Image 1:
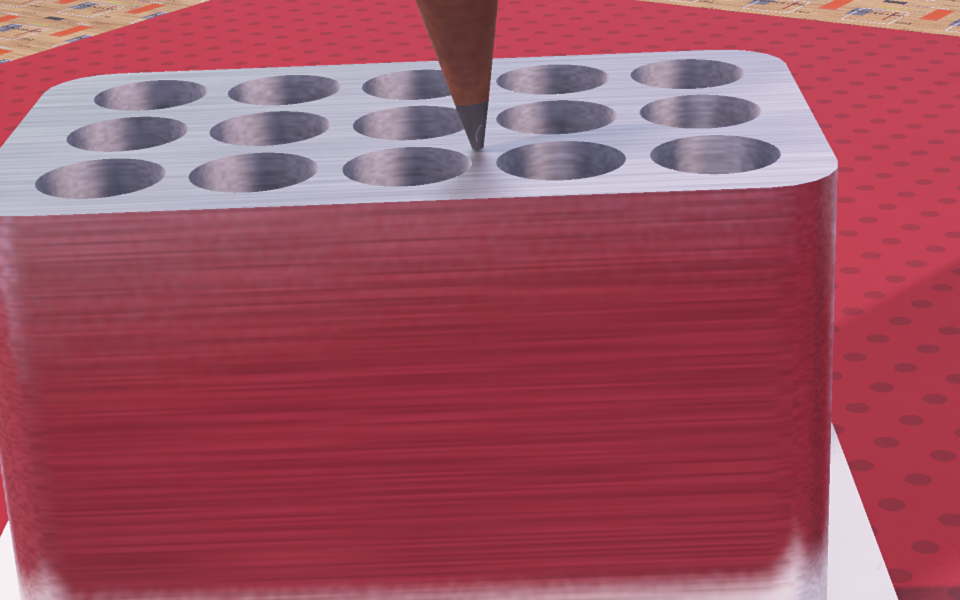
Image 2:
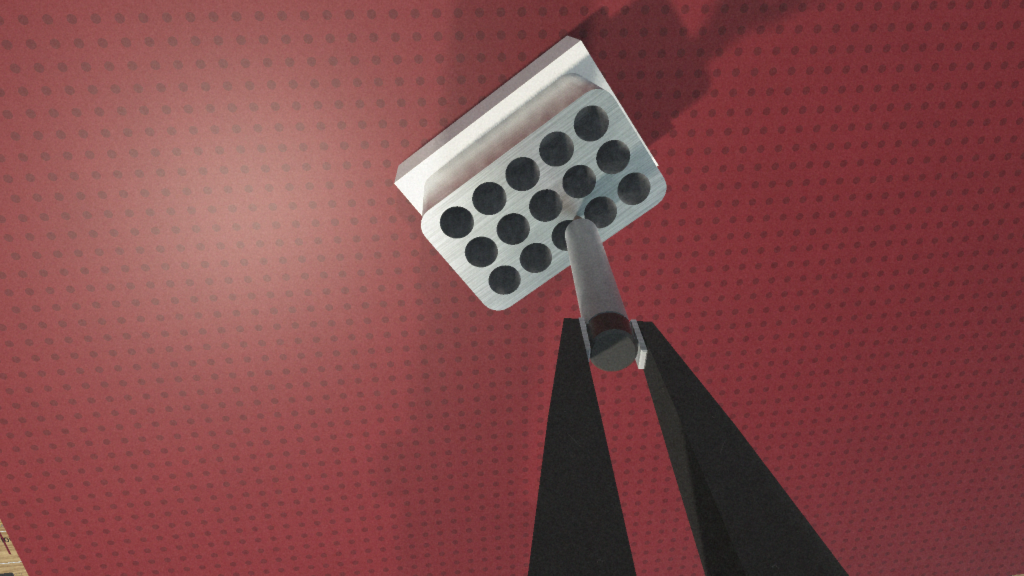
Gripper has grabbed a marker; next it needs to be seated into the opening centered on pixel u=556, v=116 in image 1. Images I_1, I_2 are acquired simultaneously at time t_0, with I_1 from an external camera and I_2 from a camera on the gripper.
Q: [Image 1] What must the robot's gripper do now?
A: Tilt the marker's tail end 5.0° right and 4.0° closer to the camera, pivoting on its leading end. Shift the marker 11.2 mm right and 14.6 mm farther from the camera. Then push it straight in.
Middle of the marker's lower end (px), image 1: (477, 148)
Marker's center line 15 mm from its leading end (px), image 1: (463, 40)
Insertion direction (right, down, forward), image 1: [0.04, 0.93, 0.37]
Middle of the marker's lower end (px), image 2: (576, 216)
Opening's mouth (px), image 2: (579, 181)
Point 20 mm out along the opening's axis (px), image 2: (587, 193)
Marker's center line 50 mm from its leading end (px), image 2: (586, 252)
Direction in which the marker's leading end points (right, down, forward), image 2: [0.00, -0.42, 0.91]
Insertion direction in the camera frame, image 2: [-0.11, -0.43, 0.90]
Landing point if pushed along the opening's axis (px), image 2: (576, 216)
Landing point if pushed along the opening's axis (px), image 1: (477, 149)

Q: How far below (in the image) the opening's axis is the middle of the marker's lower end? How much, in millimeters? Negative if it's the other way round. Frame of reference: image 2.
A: +18.4

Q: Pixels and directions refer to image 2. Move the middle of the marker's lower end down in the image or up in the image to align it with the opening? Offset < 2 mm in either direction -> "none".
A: Up

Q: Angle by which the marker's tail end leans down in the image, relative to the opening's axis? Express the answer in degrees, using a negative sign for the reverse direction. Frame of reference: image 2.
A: -0.3

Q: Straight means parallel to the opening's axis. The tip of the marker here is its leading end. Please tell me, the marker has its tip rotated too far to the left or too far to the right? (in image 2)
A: Too far to the right.

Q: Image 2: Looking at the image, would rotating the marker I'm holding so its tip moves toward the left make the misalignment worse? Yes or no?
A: No
